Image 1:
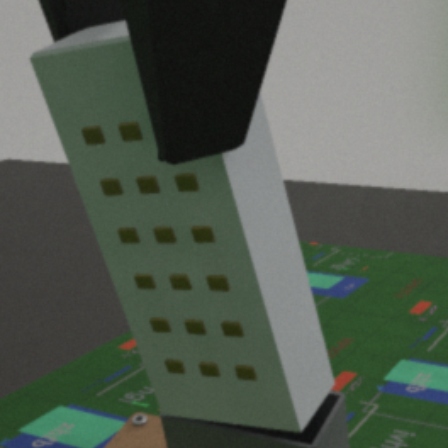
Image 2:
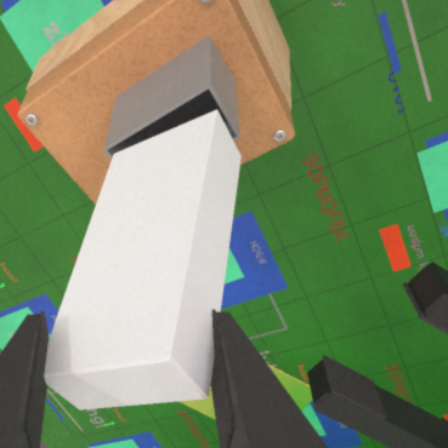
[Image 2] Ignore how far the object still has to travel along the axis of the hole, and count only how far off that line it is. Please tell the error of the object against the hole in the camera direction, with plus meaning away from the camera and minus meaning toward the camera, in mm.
+2 mm
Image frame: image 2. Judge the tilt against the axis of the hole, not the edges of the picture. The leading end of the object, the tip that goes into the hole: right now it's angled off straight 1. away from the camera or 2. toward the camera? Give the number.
2
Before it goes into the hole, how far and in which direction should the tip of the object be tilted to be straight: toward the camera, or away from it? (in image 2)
5° away from the camera
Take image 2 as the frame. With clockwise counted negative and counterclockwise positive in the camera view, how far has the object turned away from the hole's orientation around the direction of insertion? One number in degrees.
-3°
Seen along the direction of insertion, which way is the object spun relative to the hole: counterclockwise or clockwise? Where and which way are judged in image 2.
It's spun clockwise.
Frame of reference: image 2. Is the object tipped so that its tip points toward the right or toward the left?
Its tip points toward the right.
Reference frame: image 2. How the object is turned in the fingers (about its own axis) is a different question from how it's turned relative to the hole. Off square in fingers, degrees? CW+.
-32°
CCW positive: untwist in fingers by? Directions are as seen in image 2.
-32°
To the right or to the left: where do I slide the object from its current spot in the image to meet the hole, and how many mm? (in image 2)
To the left, 2 mm
